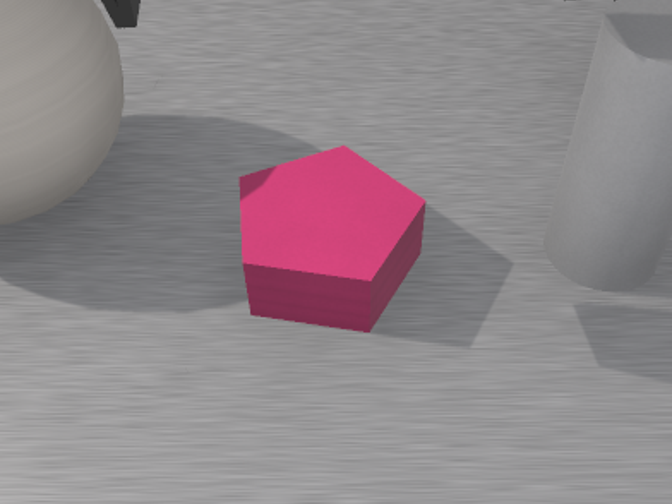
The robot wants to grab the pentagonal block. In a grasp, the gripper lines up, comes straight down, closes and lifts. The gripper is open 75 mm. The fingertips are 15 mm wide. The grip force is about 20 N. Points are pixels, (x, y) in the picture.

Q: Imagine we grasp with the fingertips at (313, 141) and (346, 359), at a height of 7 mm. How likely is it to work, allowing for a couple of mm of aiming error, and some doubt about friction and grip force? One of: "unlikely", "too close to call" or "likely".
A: likely
